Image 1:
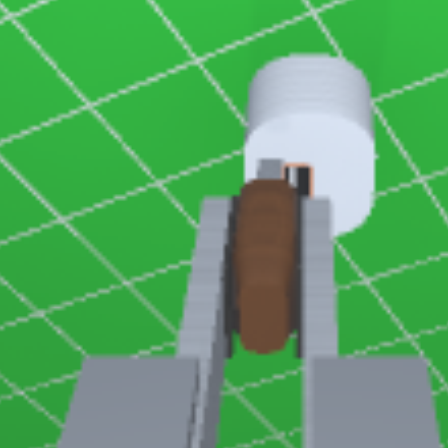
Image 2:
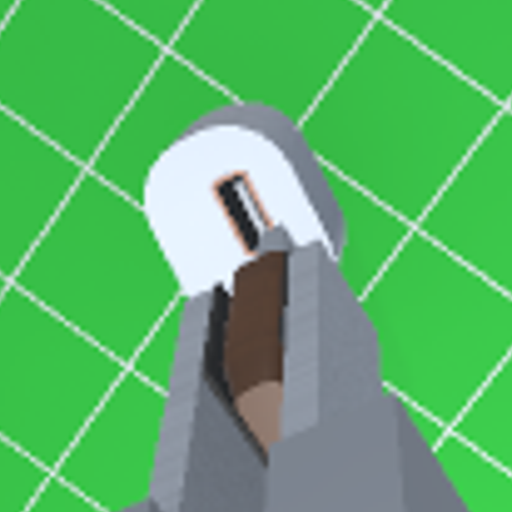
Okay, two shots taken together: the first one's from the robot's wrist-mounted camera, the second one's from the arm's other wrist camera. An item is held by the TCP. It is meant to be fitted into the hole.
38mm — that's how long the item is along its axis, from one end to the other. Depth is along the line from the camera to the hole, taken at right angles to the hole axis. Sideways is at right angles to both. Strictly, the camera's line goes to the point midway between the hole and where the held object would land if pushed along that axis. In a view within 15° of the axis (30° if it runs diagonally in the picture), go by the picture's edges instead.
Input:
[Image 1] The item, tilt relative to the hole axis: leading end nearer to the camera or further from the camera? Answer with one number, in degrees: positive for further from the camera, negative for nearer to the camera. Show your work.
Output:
If it were straight, the item would be seen about 47° from end-on
It's seen about 33° from end-on
Its back end leans 47 - 33 = 14° nearer to the camera, so its leading end points further from the camera
=> 14

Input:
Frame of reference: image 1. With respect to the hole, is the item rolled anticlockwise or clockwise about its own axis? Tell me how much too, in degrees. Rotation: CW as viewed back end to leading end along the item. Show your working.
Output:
Across its leading end, its midline runs from [258, 184] to [282, 184]
Matched to the hole, that would run from [258, 184] to [282, 184]
So it's rolled about 0°
=> 0°

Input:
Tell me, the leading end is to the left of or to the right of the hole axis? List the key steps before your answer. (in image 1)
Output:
Leading end at [270, 184], hole at [296, 188]
Gap along the axis ≈ 6.3 mm
Pushed straight in, it lands at [271, 160]
Its miss has a component of 25.7 px to the left
Scale that way ≈ 5.01 px/mm
Offset = 25.7 / 5.01 = 5.1 mm
=> Left

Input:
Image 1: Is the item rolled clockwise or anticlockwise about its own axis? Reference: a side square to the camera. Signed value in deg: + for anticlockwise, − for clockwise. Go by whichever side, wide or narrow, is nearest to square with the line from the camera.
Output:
4

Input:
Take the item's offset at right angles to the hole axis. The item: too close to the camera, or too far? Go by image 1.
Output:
Too close

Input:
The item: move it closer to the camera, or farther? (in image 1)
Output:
Farther
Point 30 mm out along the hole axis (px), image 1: [295, 316]
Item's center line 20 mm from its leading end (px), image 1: [266, 248]
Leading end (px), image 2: [288, 257]
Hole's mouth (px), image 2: [245, 213]
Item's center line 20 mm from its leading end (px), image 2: [284, 337]
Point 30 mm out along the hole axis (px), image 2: [205, 283]
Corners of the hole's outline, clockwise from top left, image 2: [214, 186], [241, 173], [276, 240], [250, 253]
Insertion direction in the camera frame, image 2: [0.12, -0.14, 0.98]
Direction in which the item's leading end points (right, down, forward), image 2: [0.00, -0.36, 0.93]
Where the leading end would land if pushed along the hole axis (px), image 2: [294, 243]
